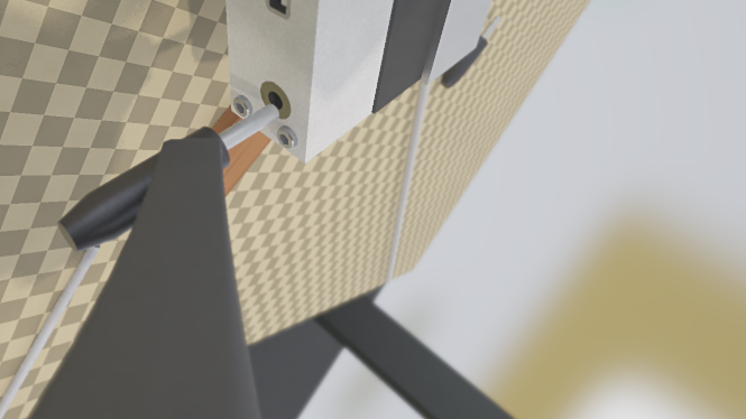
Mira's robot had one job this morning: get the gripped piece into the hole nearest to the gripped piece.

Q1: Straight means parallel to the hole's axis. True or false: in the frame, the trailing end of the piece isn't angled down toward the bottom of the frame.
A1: True

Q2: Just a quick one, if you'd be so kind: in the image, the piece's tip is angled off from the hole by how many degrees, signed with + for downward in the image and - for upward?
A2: +2°

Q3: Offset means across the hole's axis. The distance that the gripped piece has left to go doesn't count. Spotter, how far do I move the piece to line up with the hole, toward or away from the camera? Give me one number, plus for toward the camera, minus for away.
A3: -1.2 mm

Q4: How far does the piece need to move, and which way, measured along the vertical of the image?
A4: 1.8 mm toward the top

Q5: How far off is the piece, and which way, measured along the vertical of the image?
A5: 1.8 mm toward the bottom
